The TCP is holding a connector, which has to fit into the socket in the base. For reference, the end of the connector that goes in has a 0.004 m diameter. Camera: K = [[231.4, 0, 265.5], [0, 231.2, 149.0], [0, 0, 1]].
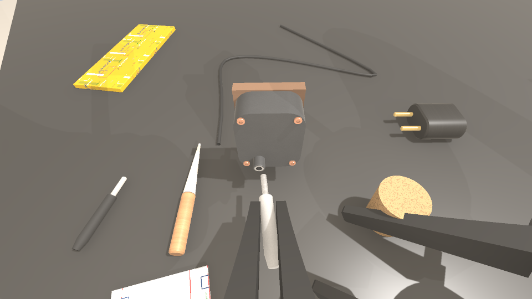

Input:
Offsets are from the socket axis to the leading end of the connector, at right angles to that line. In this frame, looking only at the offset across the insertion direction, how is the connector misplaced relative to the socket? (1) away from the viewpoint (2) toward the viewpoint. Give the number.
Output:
2
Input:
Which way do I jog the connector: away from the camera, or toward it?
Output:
away
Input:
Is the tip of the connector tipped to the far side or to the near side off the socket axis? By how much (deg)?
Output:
4.9 deg to the far side
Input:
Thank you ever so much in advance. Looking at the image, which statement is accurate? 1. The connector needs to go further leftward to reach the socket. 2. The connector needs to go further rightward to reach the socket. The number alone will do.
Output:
1
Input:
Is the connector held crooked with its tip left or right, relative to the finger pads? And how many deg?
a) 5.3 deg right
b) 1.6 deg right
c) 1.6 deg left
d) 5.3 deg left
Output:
d
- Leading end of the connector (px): x=263, y=175
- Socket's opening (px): x=259, y=168
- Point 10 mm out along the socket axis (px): x=258, y=180
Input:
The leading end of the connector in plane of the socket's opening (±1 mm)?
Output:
No
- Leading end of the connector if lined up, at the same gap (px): x=258, y=177
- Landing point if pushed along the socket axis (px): x=263, y=166
